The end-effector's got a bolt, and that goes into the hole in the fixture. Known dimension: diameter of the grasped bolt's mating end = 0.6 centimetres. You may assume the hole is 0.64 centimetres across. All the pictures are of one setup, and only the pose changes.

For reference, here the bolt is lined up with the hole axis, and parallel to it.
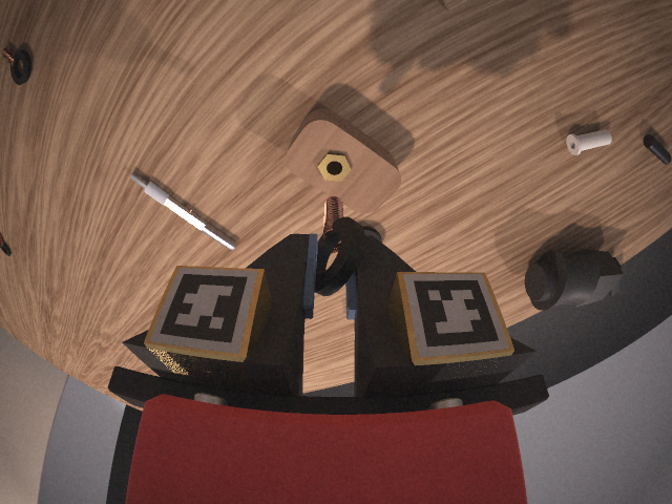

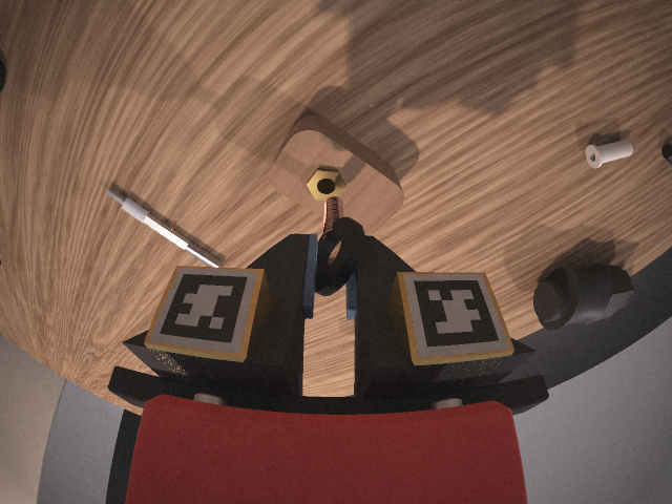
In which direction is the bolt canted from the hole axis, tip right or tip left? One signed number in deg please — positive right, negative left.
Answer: 0
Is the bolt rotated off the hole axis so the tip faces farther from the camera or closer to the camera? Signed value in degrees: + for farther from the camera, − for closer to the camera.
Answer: 0
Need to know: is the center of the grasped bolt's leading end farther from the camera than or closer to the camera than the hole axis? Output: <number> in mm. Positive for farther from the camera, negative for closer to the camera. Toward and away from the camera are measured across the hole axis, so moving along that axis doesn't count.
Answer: 2.5
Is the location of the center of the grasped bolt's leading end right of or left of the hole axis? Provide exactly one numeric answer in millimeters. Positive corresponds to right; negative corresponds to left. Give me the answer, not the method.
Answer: 2.8
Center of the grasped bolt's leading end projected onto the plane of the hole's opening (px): [334, 192]
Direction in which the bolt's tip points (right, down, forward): [0.00, -0.70, 0.71]

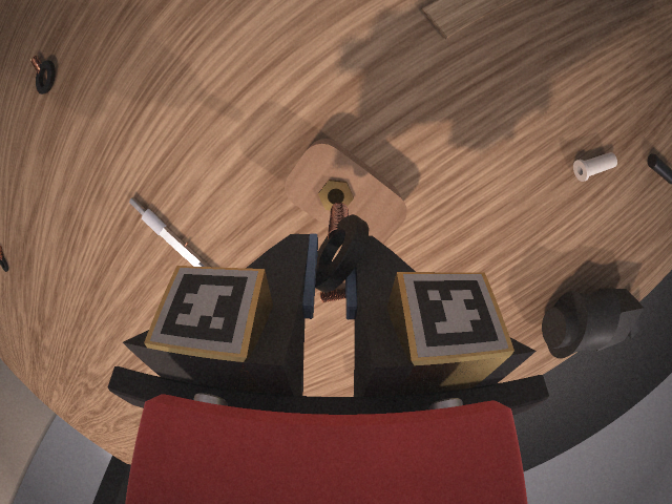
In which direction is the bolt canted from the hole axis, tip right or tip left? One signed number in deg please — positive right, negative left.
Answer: -1
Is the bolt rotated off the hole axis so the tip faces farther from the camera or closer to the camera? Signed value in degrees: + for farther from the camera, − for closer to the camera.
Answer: -7
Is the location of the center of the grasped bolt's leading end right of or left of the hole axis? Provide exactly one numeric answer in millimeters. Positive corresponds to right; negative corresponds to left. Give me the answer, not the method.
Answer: 1.8
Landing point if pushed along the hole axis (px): [340, 197]
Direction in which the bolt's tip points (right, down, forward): [0.04, -0.59, 0.81]

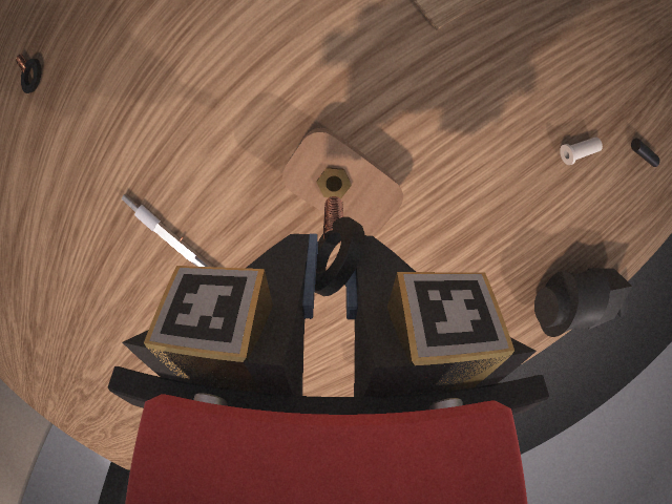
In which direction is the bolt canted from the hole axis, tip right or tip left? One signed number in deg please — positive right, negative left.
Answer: 3
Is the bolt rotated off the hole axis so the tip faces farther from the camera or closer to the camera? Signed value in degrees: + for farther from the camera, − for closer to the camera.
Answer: -14
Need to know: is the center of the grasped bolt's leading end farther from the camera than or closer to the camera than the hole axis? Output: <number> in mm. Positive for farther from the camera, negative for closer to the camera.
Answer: 1.2
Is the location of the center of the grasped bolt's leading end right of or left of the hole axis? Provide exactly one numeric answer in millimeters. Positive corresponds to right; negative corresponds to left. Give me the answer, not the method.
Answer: -0.5
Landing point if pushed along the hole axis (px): [332, 186]
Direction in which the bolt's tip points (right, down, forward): [0.00, -0.70, 0.71]

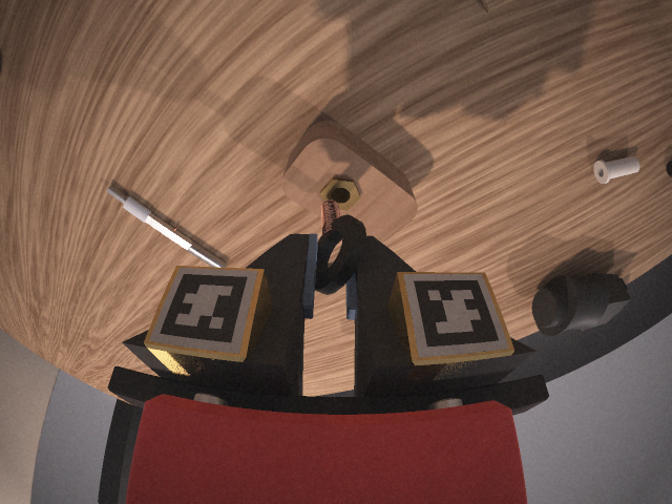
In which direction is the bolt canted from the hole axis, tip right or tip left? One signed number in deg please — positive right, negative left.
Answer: -4
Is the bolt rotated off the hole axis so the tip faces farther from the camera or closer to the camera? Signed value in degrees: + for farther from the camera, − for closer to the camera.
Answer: 7
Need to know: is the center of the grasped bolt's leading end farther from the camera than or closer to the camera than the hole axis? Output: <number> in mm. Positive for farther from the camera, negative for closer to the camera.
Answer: 2.6
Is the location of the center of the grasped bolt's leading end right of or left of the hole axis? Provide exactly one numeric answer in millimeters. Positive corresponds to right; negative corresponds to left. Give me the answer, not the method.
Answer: -3.5
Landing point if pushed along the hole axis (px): [330, 201]
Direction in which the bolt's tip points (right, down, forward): [-0.06, -0.64, 0.77]

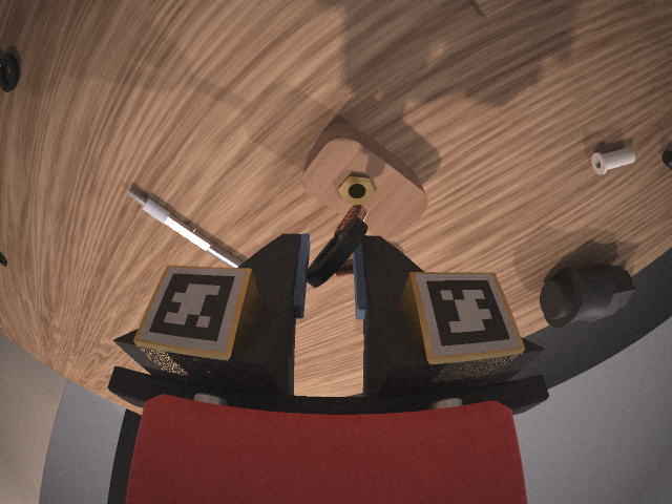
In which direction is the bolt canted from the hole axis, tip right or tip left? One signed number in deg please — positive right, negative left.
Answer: 17
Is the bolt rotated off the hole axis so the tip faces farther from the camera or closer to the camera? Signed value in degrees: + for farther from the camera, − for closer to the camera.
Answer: 12
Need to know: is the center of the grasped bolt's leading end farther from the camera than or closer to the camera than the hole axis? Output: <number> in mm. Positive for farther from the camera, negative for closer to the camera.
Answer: 1.3
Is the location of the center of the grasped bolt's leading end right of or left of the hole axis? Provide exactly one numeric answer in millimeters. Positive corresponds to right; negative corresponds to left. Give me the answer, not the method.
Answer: -0.2
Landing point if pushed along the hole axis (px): [356, 194]
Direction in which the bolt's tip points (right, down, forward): [0.32, -0.55, 0.77]

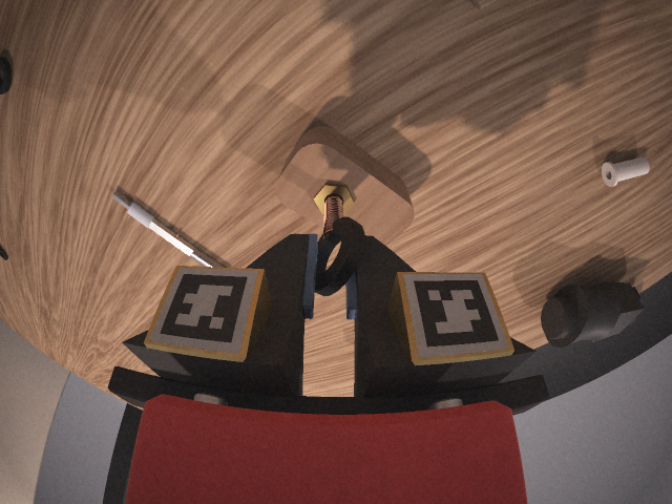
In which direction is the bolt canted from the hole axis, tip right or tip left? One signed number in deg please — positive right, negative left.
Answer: -3
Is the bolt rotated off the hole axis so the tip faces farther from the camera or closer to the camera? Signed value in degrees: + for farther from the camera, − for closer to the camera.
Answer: 0
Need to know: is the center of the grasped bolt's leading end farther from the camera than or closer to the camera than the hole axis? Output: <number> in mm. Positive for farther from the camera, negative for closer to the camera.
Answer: 0.2
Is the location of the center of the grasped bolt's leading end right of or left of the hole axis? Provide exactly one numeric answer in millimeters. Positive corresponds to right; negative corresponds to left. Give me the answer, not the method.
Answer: 0.0
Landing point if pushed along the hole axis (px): [334, 202]
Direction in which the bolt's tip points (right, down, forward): [0.00, -0.70, 0.71]
